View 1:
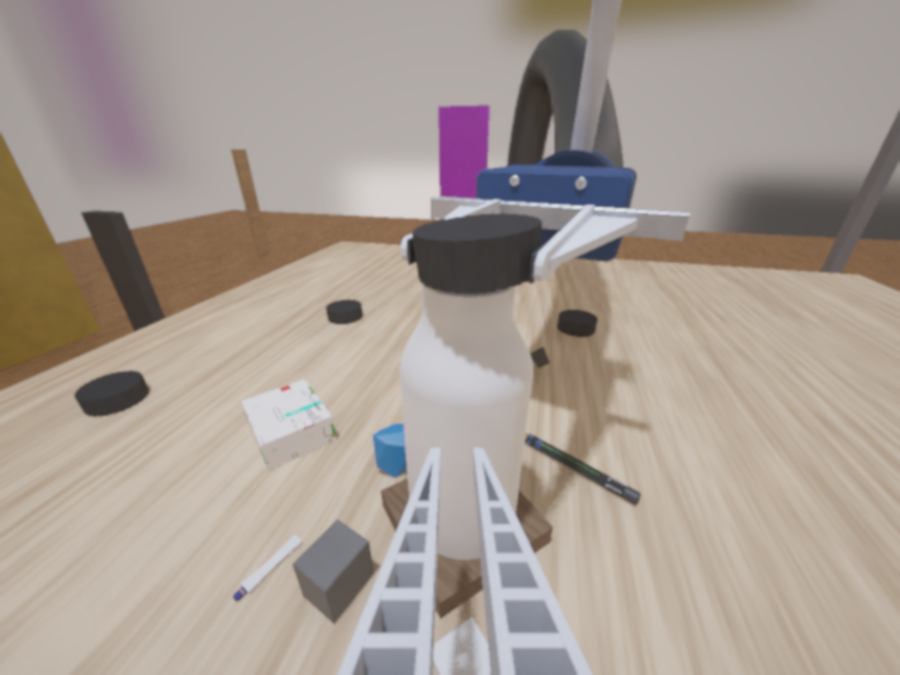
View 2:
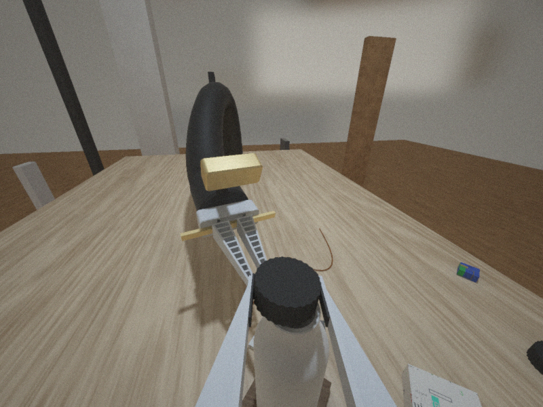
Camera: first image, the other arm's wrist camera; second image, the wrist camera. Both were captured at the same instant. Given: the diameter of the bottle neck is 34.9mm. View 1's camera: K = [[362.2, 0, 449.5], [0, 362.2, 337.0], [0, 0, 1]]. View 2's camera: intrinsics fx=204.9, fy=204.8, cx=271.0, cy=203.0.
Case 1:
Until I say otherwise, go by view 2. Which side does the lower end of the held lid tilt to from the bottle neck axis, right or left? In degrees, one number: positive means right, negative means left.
-5
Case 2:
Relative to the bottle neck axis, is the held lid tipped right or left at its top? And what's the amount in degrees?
right, 5°
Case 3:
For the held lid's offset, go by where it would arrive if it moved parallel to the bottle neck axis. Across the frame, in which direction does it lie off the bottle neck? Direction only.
left
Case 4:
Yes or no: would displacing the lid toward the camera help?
Yes
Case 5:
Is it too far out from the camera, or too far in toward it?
Too far out from the camera, 3 mm.
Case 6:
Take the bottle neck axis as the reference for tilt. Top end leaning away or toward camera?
away
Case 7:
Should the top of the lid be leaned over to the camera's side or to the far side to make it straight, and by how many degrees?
To the camera's side, 3 degrees.
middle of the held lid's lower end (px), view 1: (478, 271)
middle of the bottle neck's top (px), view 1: (468, 278)
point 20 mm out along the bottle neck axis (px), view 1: (469, 222)
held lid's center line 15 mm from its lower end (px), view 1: (475, 227)
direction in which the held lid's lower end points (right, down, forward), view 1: [0.09, 0.88, 0.46]
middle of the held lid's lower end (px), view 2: (284, 296)
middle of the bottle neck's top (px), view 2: (293, 306)
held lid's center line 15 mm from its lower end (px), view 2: (287, 279)
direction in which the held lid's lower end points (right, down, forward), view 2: [-0.09, 0.91, 0.41]
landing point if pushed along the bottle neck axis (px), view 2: (284, 301)
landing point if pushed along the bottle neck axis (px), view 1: (478, 284)
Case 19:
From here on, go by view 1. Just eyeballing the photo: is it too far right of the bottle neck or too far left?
It's too far right.
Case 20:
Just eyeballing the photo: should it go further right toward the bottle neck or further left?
It should go further left.
